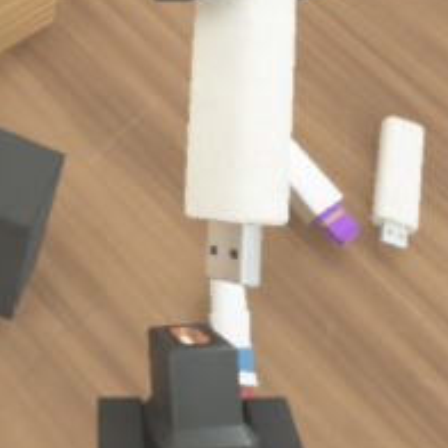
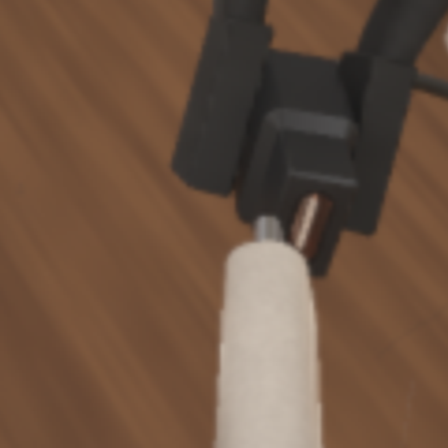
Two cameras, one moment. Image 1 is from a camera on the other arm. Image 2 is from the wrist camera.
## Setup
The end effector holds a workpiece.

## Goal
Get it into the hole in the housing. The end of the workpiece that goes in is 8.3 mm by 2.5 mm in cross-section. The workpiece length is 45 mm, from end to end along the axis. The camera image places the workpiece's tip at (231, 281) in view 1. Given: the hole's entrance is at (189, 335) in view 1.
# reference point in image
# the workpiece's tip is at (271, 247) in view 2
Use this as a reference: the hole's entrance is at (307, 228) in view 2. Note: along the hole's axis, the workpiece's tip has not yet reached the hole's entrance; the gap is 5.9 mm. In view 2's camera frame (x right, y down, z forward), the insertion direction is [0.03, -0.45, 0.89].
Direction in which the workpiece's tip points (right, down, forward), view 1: [-0.07, 0.99, -0.13]
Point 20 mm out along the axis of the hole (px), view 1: (178, 160)
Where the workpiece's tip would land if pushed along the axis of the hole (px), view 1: (234, 334)
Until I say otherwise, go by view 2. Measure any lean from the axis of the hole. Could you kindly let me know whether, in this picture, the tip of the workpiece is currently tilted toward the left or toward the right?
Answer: The tip is tilted toward the right.
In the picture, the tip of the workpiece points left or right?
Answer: right
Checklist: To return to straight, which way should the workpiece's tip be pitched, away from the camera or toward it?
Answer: The tip should be pitched 3° toward the camera.
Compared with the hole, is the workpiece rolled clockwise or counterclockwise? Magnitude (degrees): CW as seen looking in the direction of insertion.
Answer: 22 degrees counterclockwise
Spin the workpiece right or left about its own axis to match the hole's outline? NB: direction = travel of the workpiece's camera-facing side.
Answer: Right
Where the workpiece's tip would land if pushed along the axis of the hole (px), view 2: (265, 210)
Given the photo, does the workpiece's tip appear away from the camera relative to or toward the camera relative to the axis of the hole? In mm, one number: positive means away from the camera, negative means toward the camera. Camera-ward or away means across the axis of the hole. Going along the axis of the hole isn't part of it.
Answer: -3
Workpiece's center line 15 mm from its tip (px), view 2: (271, 355)
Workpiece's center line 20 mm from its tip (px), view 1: (238, 109)
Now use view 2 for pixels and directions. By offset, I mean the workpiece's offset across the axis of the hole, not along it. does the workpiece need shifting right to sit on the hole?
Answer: yes
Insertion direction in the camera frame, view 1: [0.05, 0.99, -0.12]
